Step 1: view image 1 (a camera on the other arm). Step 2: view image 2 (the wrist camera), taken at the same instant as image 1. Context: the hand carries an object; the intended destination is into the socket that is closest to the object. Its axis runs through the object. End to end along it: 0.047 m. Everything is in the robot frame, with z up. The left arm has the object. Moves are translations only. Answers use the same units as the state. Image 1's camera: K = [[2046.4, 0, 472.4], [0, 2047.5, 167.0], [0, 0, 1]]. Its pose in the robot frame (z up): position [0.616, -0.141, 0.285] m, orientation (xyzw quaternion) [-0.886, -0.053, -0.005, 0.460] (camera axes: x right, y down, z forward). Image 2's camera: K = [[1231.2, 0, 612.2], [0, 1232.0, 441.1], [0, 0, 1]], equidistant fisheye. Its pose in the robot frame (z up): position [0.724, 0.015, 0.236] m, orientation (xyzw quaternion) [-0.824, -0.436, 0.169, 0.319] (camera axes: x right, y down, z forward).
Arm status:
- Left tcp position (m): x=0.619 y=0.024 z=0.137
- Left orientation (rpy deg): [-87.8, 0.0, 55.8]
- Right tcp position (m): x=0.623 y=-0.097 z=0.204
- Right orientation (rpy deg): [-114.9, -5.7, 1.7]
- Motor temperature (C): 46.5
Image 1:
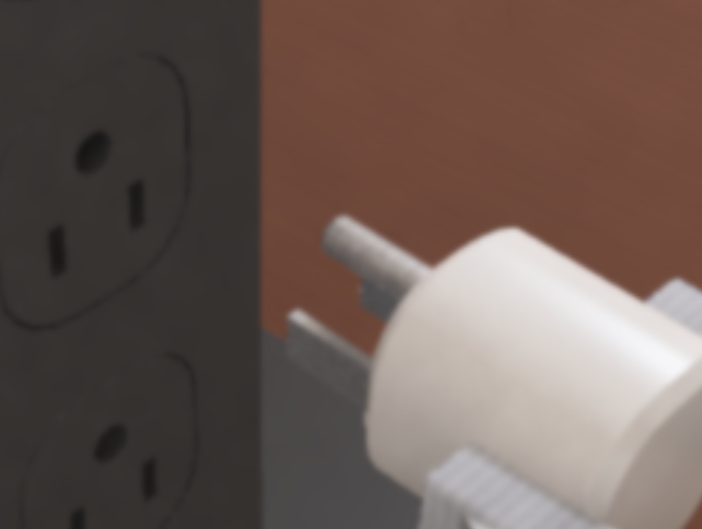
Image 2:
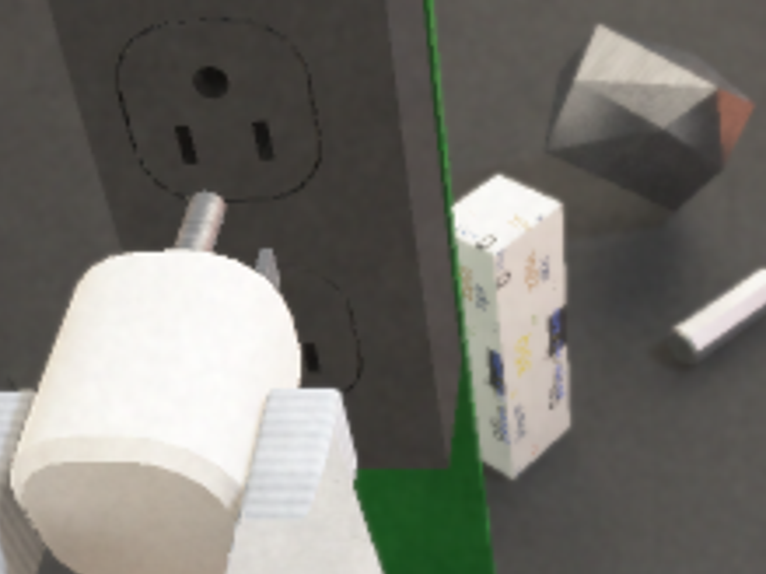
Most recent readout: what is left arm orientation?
[-87.8, 0.0, 55.8]
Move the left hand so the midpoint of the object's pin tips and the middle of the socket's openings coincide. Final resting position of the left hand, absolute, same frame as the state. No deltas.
x=0.589 y=0.035 z=0.137
